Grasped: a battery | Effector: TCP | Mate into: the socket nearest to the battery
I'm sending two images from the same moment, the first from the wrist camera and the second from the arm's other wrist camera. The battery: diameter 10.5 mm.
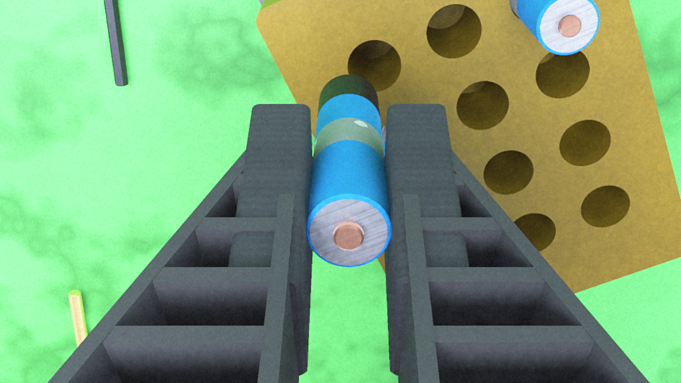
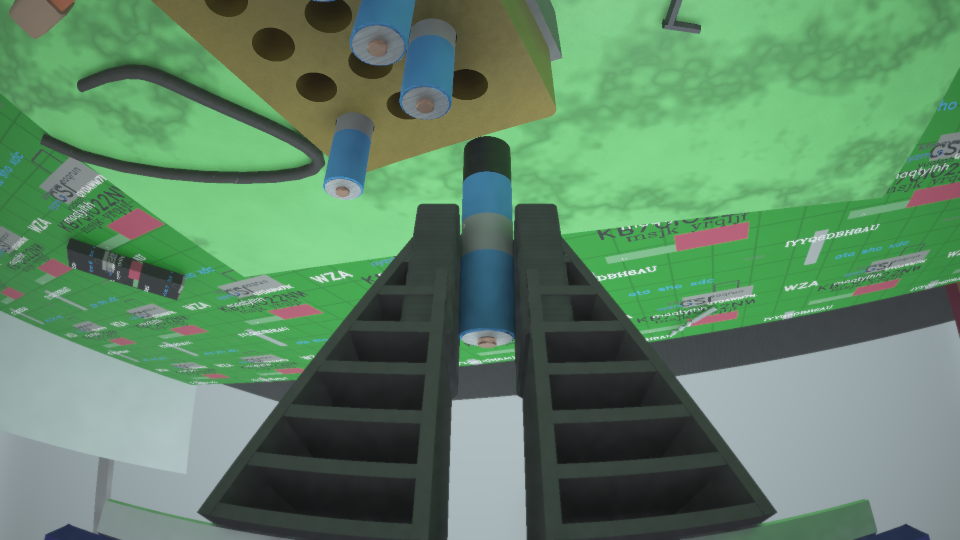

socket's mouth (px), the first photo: (374, 66)
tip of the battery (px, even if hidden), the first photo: (348, 102)
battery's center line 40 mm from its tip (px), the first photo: (348, 216)
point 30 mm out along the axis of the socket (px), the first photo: (380, 123)
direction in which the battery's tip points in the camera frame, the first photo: [0.00, -0.48, 0.88]
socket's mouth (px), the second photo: (466, 85)
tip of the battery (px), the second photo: (487, 149)
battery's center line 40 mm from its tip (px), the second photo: (487, 318)
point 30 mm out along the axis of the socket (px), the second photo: (462, 181)
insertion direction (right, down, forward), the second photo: [0.00, -0.90, 0.43]
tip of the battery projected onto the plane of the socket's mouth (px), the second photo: (487, 85)
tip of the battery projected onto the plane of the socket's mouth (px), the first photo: (348, 64)
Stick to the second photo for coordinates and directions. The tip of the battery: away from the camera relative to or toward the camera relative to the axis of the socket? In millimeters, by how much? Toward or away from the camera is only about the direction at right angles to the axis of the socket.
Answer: away, 0.2 mm
